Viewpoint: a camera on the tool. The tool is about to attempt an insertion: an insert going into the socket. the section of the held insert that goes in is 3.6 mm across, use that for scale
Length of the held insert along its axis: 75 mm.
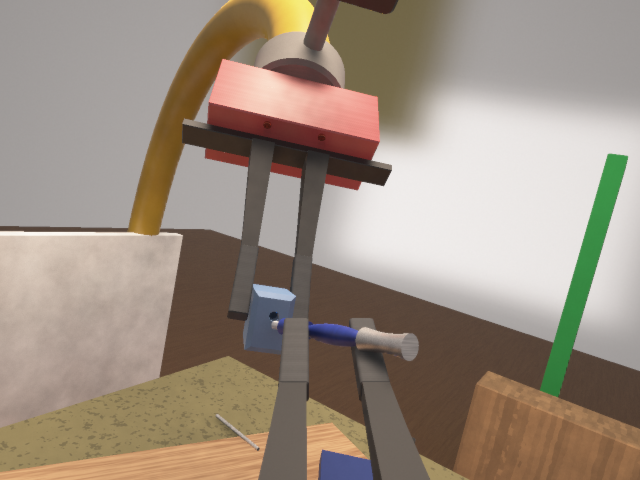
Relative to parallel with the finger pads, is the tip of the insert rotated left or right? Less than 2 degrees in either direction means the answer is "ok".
Left
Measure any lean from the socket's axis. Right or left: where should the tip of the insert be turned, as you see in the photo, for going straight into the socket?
right
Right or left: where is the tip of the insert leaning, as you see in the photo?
left
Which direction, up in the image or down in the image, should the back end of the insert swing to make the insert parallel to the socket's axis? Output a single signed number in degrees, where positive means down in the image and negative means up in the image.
1.8
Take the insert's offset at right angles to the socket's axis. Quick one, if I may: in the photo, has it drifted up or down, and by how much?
Down, 3.2 mm
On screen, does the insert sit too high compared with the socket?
No
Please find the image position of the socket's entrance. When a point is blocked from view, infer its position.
[273, 316]
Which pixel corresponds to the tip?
[274, 325]
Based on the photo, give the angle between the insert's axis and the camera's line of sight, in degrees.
35.0
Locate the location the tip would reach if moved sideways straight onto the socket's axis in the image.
[274, 317]
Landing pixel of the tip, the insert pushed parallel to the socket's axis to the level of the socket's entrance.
[273, 323]
